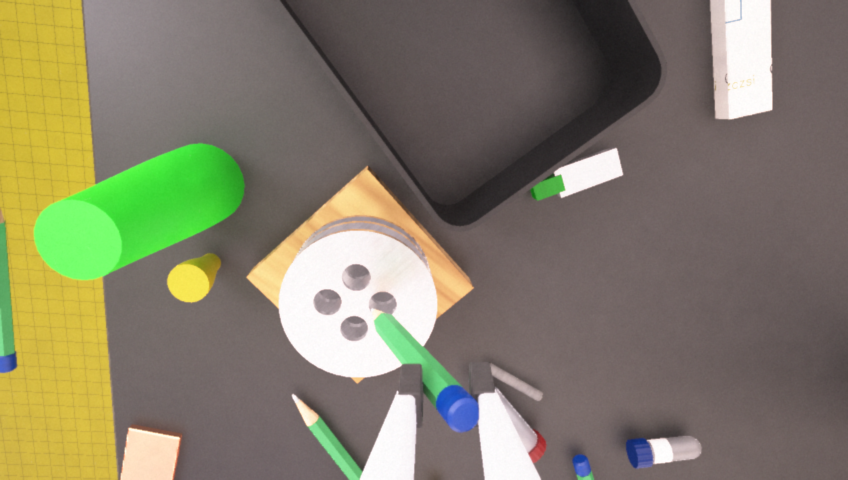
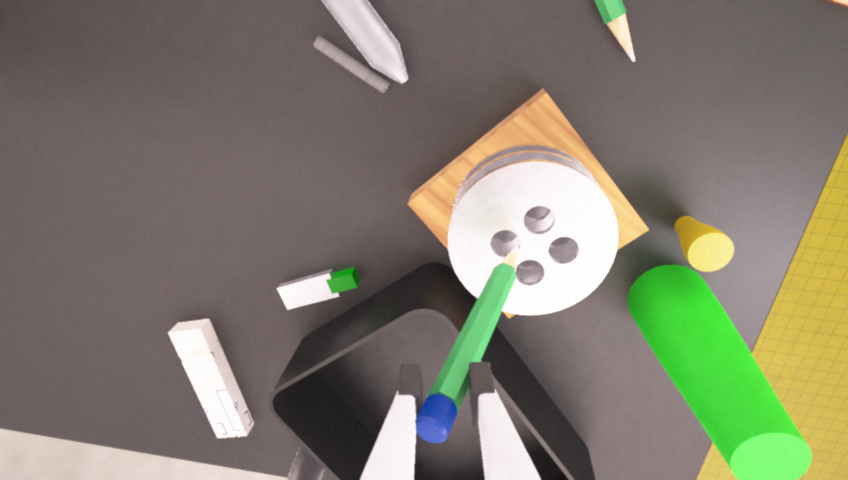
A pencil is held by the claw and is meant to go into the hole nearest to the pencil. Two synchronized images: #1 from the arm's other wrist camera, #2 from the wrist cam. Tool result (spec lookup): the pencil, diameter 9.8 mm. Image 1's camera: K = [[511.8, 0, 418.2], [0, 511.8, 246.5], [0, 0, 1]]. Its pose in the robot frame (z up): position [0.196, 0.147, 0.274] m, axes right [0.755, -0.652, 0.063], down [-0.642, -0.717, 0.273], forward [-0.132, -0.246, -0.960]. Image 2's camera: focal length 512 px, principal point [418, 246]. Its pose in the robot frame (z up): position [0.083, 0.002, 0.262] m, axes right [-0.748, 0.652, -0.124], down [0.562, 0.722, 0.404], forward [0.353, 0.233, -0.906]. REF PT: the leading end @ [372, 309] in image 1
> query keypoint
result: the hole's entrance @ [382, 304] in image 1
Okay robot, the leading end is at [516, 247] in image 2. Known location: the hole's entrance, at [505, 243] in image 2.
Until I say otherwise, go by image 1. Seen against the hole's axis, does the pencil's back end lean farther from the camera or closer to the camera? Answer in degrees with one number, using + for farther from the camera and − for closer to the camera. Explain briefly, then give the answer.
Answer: Leading end at [372, 309]
50 mm back along its center line: [404, 346]
If it were straight, that would be at [369, 363]
The difference has a component of 14.7 px closer to the camera
At about 2.47 px/mm, that's 14.7 / 2.47 = 6.0 mm
Its back end leans asin(6.0 / 50) = 7° that way, so its leading end points farther from the camera
=> -7
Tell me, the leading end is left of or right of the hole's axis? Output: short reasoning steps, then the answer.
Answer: Leading end at [372, 309], hole at [382, 304]
Gap along the axis ≈ 4.7 mm
Pushed straight in, it lands at [372, 305]
Its miss has a component of 10.1 px left
Scale that way ≈ 2.14 px/mm
Offset = 10.1 / 2.14 = 4.7 mm
=> left
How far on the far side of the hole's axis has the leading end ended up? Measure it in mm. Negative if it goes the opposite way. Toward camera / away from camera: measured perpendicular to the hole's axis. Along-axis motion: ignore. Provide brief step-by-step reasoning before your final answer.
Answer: Image 1: leading end at [372, 309], hole at [382, 304]
Image 2: leading end at [516, 247], hole at [505, 243]
Let g be the gap along the axis, d the offset away from image 1's camera, and s the offset to the right in image 1
s ≈ -4.7 mm
In image 1 it looks 2.3 mm out along the axis: 0.38 g + 0.93 d + 0.02 s = 2.3
In image 2 it looks 2.1 mm out along the axis: 0.4 g - 0.9 d - 0.17 s = 2.1
Solving: g = 4.7 mm, d = 0.6 mm
=> 0.6
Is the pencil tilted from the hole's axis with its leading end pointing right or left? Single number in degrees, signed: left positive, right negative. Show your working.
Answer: Leading end at [372, 309]
50 mm back along its center line: [404, 346]
If it were straight, that would be at [369, 363]
The difference has a component of 34.6 px right
At about 2.73 px/mm, that's 34.6 / 2.73 = 12.7 mm
Its back end leans asin(12.7 / 50) = 15° that way, so its leading end points left
=> 15
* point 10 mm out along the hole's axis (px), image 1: [382, 313]
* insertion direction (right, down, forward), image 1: [-0.06, -0.27, 0.96]
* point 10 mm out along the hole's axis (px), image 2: [506, 253]
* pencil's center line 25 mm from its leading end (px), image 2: [502, 277]
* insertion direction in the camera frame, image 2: [0.12, -0.40, 0.91]
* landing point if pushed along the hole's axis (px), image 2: [516, 243]
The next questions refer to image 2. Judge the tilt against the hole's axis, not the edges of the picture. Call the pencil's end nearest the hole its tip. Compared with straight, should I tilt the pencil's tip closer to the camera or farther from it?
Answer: Farther from the camera.
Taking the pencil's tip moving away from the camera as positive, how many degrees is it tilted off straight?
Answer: -4°
